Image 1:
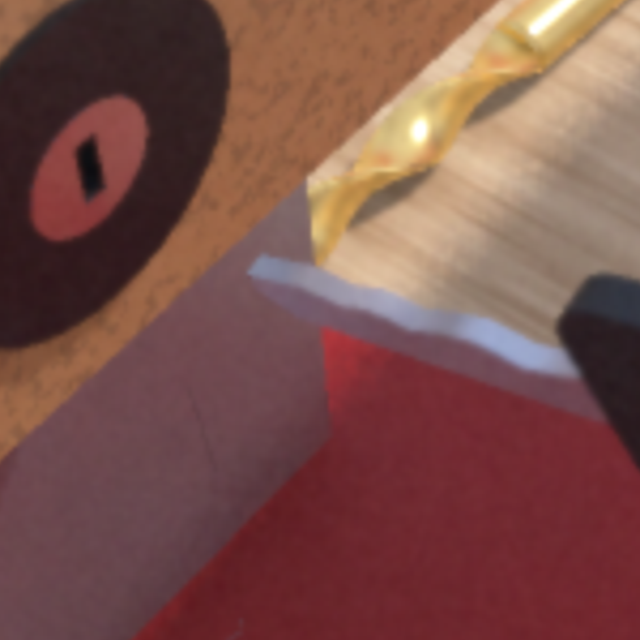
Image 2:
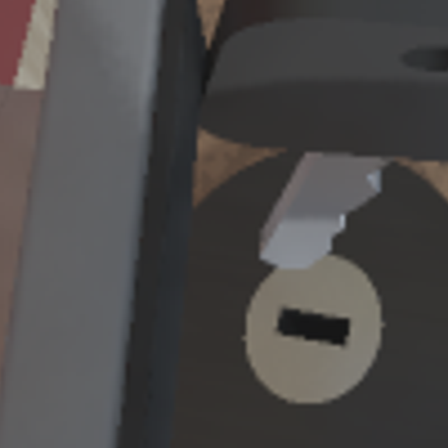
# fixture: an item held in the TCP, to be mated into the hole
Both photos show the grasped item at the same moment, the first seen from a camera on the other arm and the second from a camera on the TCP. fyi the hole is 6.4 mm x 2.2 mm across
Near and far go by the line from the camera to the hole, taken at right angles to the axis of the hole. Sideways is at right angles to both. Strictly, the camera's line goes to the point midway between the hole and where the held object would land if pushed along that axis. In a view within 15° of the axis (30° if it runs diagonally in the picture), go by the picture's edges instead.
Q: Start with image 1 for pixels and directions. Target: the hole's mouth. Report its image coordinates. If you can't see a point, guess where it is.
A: (89,168)

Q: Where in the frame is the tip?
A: (259,272)

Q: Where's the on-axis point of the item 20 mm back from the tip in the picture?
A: (465,341)

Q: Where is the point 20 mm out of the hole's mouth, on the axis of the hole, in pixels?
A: (290,298)

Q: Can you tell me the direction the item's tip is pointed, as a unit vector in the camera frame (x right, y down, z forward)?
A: [-0.76, -0.20, 0.62]

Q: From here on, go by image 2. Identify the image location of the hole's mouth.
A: (313,326)

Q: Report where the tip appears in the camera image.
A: (293,256)

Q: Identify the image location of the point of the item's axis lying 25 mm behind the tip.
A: (350,166)

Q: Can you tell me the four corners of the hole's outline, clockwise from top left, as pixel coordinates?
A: (281,306), (351,319), (346,347), (275,333)

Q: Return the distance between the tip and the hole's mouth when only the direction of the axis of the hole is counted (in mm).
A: 17.6

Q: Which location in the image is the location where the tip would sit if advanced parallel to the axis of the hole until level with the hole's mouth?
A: (331,324)

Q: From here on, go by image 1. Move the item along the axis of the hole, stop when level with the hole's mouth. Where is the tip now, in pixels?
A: (82,159)

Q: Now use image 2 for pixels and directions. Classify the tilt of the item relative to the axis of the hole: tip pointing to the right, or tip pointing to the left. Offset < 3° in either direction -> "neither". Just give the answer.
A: Left

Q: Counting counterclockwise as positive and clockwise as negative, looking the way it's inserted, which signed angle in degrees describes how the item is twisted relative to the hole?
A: 11°

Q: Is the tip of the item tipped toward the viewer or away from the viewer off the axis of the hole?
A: Away

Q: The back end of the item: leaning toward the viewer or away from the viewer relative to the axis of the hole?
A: Toward

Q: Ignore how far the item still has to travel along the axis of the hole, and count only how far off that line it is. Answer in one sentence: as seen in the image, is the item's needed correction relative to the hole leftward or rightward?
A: Its needed correction is leftward.

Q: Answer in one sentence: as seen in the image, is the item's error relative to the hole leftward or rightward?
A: Its error is rightward.

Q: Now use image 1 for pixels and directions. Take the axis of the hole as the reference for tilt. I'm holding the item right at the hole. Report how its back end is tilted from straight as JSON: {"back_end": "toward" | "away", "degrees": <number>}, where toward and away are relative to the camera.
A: {"back_end": "toward", "degrees": 18}

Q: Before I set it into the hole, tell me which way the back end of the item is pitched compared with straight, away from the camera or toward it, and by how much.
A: Toward the camera by 18°

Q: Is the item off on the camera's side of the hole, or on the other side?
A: the camera's side

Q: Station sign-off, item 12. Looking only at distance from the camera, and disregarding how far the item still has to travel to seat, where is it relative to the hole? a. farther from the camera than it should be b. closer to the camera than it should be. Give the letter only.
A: b
